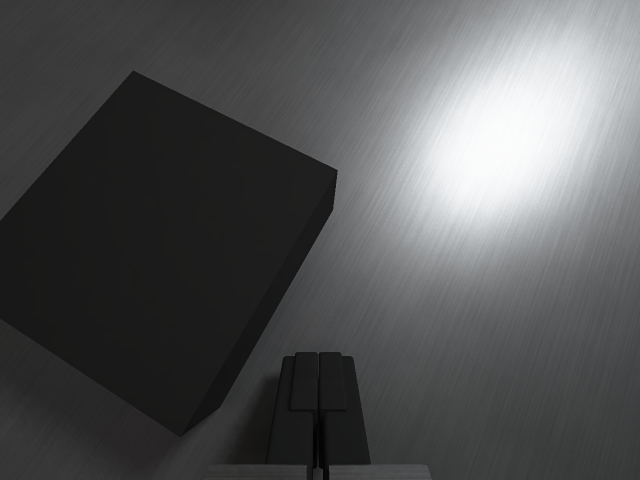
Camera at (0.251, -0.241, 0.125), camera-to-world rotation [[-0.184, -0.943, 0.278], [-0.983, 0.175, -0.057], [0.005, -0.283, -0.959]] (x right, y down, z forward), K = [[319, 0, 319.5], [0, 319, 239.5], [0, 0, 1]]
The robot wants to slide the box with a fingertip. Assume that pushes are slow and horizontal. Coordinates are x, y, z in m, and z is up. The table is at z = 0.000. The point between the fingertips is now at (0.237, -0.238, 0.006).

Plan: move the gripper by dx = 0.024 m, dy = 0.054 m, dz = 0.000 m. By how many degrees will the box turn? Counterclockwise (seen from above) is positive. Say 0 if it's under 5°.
-36
